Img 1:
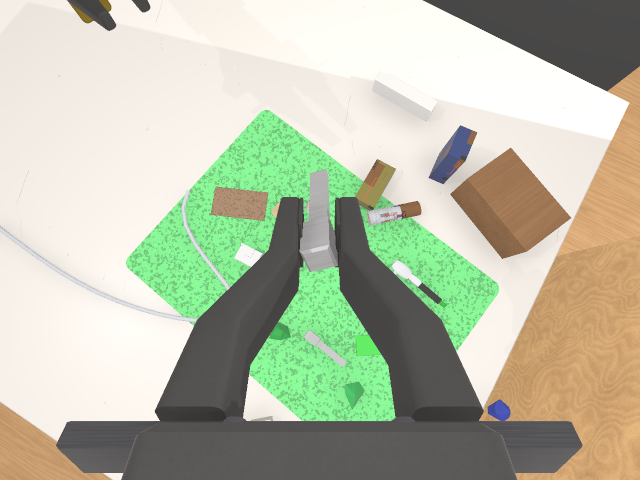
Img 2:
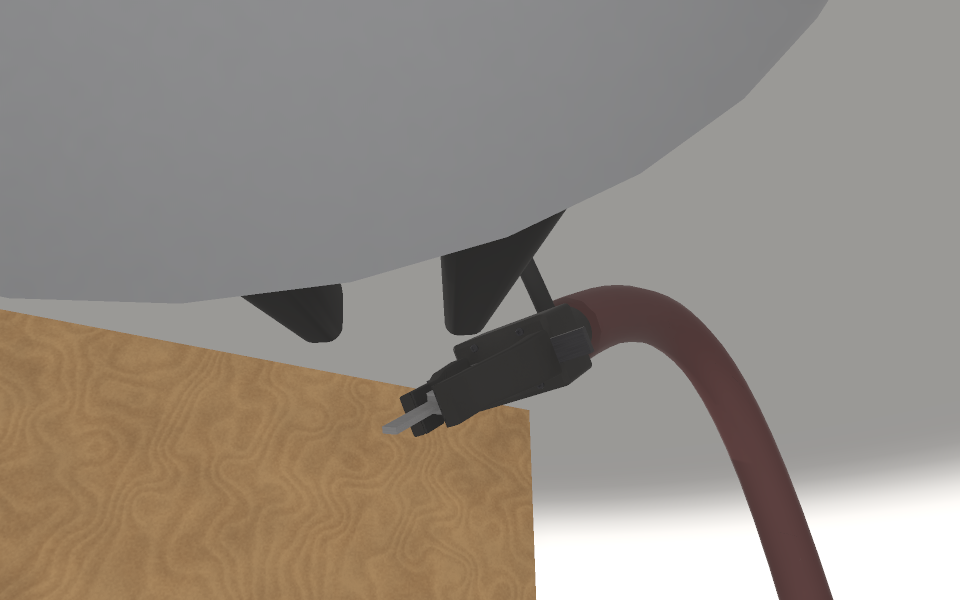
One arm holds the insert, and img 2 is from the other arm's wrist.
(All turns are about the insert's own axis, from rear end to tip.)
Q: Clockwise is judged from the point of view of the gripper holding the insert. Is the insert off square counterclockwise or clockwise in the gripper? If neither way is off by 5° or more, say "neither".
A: counterclockwise
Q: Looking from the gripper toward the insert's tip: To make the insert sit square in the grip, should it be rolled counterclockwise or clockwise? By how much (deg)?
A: clockwise, 18°
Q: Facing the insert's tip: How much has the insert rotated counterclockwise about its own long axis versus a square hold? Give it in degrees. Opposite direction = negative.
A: -18
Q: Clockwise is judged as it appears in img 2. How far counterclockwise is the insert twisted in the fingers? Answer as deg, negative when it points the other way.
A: -18
